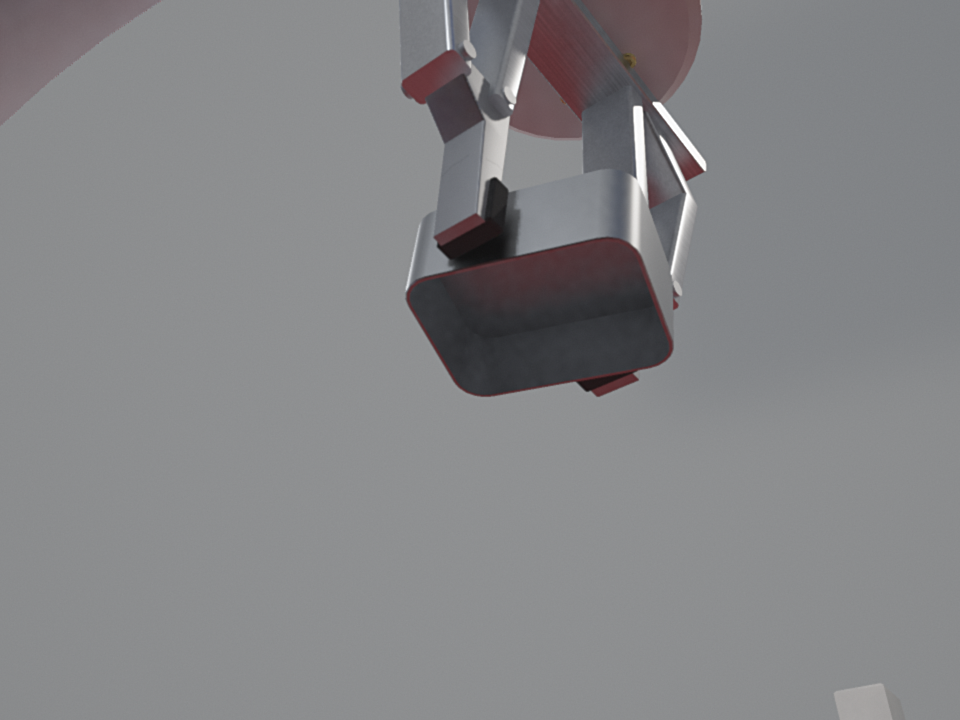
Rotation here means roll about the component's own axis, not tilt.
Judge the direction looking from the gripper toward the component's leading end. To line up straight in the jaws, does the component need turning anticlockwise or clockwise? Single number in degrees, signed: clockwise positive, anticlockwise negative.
+17
